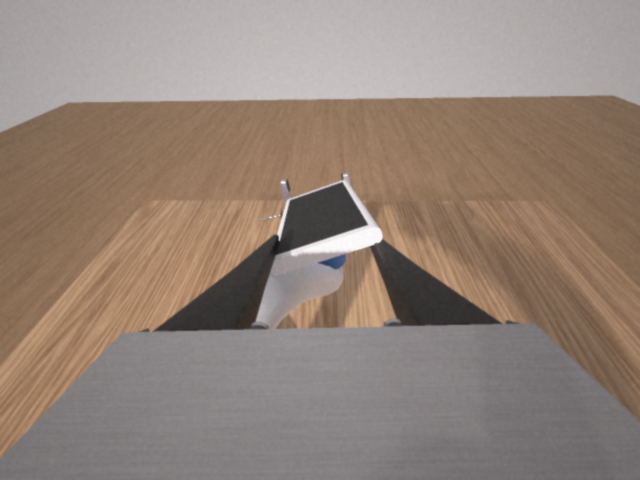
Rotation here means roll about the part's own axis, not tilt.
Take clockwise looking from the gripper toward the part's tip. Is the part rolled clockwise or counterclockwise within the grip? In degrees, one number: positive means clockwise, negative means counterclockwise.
-17
